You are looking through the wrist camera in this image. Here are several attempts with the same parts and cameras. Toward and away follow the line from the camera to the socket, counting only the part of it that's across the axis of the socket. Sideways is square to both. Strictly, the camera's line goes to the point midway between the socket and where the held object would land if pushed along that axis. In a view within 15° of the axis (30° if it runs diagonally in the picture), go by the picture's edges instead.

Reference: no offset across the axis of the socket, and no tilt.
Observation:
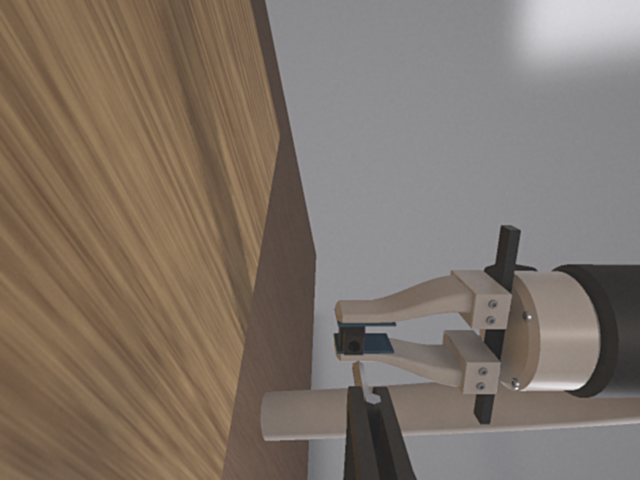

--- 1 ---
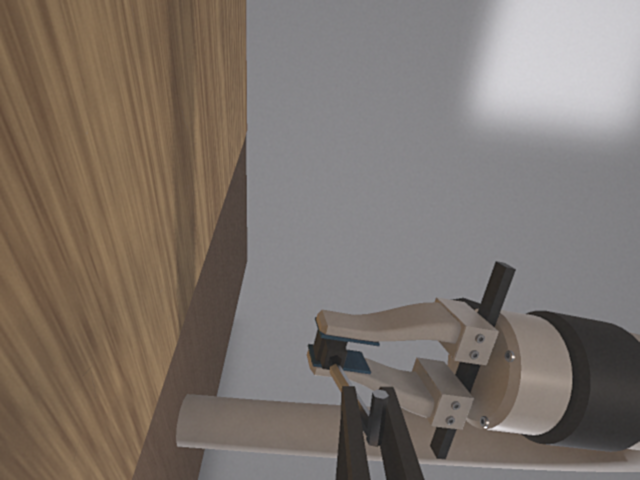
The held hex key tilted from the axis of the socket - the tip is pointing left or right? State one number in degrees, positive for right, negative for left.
-10
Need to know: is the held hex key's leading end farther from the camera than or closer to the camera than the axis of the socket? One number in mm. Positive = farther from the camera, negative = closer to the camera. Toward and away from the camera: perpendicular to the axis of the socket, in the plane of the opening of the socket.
1.5

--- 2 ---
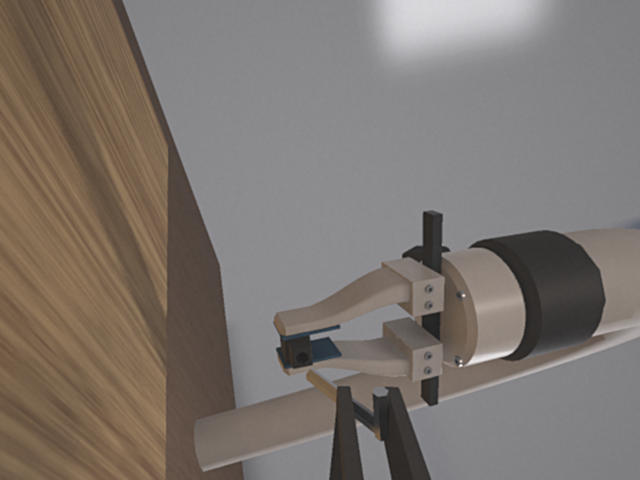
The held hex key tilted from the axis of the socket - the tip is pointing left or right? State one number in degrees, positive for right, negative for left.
-19
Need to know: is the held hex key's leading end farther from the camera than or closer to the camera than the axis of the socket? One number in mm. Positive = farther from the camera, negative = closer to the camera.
1.2

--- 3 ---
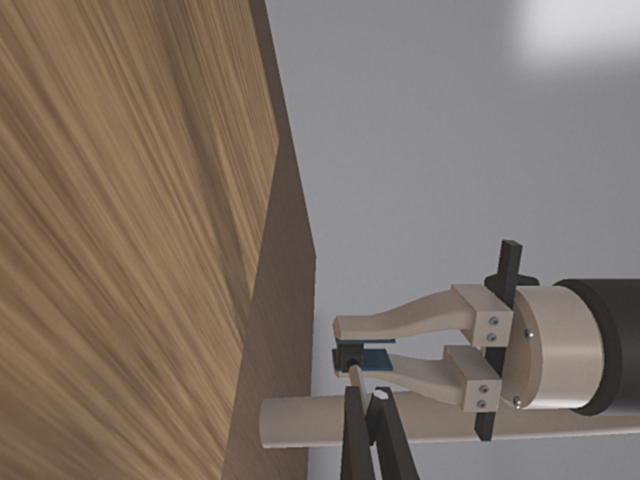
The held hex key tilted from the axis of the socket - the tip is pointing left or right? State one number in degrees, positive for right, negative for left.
-1
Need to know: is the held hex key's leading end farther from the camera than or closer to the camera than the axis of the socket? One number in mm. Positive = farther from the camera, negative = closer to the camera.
-3.6

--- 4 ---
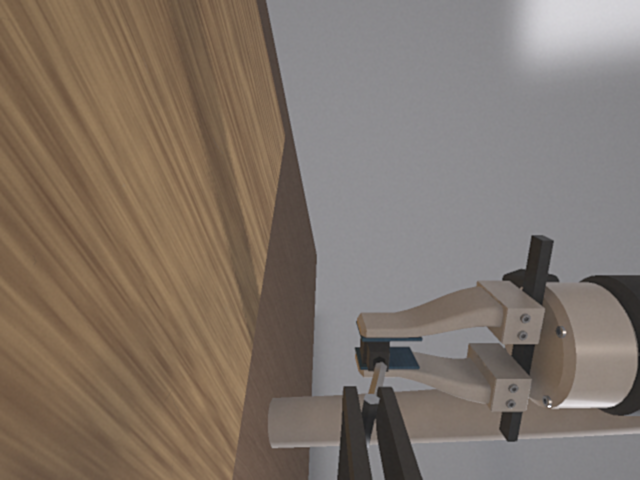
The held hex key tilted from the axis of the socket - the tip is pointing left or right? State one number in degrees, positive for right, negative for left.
15
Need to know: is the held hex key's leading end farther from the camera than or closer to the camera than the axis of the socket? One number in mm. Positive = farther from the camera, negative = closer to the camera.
-1.8

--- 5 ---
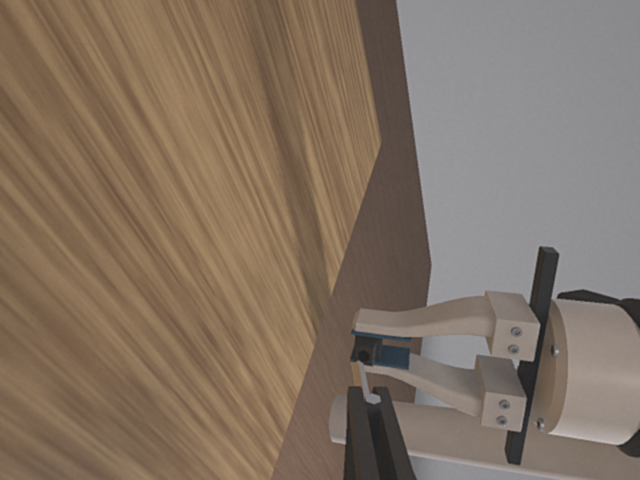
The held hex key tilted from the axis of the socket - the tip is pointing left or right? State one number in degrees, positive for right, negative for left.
-16
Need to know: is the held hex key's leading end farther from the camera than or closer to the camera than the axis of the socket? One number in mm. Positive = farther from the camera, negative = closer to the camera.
-3.2
